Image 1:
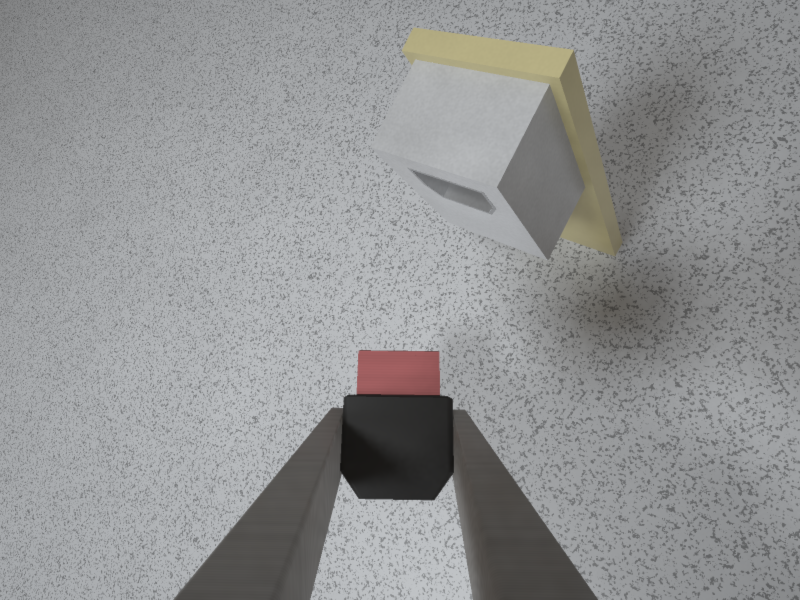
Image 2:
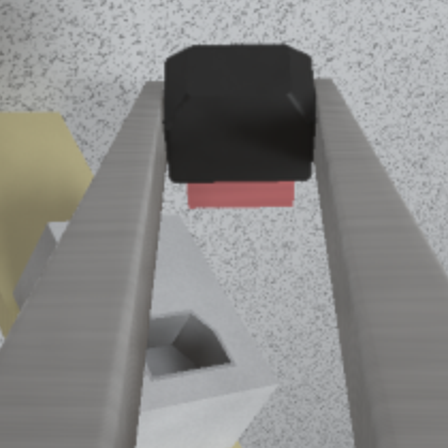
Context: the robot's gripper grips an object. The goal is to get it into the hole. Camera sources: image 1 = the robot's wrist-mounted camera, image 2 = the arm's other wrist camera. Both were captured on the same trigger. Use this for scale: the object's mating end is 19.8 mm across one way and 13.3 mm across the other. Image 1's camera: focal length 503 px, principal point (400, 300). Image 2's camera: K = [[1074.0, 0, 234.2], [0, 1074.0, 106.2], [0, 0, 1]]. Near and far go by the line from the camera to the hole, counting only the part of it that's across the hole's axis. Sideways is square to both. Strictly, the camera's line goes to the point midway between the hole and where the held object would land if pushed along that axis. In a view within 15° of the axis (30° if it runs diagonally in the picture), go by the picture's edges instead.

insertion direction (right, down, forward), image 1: [0.46, -0.89, 0.00]

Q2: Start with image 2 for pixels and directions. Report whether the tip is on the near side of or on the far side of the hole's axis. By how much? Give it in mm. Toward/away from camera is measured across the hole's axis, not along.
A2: 1.6 mm to the far side
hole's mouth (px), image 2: (178, 343)
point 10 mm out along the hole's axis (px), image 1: (437, 229)

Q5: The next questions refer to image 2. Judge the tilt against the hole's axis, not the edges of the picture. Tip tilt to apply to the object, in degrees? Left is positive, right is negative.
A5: +16°

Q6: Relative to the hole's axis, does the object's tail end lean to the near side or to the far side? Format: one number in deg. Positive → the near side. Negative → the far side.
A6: +28
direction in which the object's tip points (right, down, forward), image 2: [0.01, 0.59, 0.81]
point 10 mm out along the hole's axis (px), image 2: (198, 312)
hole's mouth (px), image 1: (455, 193)

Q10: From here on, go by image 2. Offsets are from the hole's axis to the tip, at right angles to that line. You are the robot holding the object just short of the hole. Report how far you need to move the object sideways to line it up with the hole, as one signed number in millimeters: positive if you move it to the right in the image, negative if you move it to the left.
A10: +7.1 mm
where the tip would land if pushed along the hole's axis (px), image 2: (153, 320)
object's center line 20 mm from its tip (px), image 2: (239, 118)
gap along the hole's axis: 42.9 mm

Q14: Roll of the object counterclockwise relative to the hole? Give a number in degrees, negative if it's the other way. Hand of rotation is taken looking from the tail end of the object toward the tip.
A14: -26

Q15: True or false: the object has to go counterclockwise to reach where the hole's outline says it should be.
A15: True.
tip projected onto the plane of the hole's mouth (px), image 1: (475, 207)
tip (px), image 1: (399, 356)
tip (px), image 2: (240, 178)

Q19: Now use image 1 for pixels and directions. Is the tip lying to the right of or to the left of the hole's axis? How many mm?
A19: 6.0 mm right

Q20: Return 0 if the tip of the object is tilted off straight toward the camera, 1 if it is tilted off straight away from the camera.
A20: 1

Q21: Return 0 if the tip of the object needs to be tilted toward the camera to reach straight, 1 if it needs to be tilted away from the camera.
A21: 0
